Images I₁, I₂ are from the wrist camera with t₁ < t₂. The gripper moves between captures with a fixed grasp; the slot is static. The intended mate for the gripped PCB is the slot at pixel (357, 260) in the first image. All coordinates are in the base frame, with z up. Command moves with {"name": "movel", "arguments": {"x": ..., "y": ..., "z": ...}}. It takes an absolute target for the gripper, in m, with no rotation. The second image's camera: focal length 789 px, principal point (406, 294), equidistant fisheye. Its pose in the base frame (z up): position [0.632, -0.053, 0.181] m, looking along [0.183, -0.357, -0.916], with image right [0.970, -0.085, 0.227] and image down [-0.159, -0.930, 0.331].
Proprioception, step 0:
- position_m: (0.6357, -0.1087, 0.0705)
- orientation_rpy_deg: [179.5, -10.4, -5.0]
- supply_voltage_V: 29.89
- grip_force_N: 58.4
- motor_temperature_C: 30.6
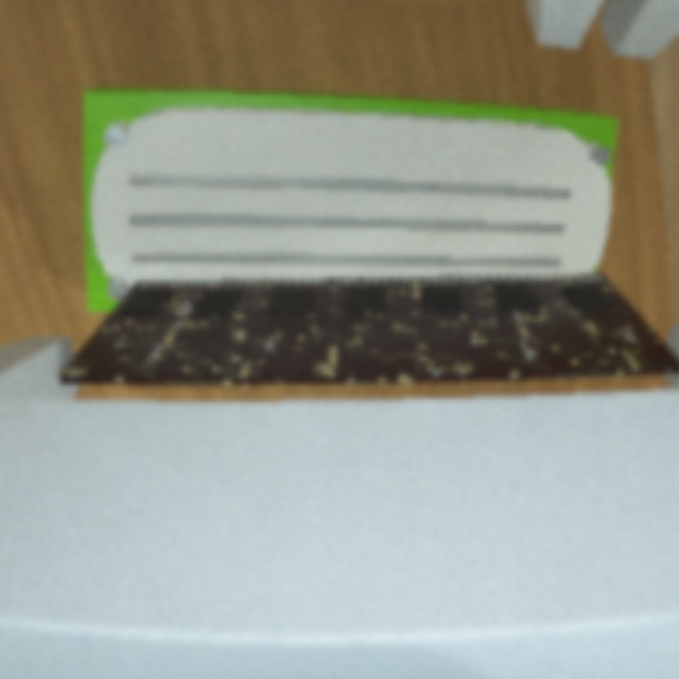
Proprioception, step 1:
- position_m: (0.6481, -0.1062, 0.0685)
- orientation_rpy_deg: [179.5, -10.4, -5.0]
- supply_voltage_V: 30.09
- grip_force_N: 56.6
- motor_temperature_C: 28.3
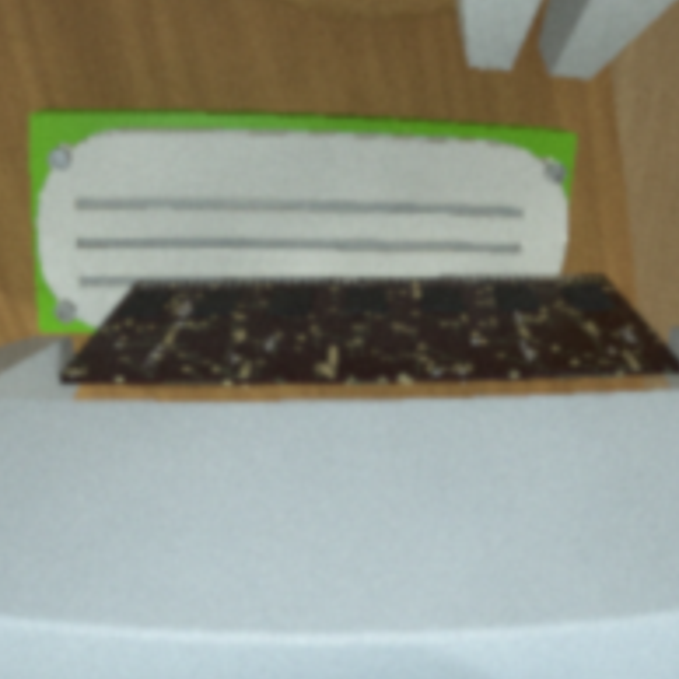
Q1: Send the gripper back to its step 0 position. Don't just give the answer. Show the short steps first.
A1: Now at (0.6481, -0.1062, 0.0685)
Move by (-0.0124, -0.0025, 0.0020)
x: 0.6481 - 0.0124 = 0.6357
y: -0.1062 - 0.0025 = -0.1087
z: 0.0685 + 0.0020 = 0.0705
Final answer: {"name": "movel", "arguments": {"x": 0.6357, "y": -0.1087, "z": 0.0705}}
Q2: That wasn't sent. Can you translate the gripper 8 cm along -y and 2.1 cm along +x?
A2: {"name": "movel", "arguments": {"x": 0.6691, "y": -0.1862, "z": 0.0685}}
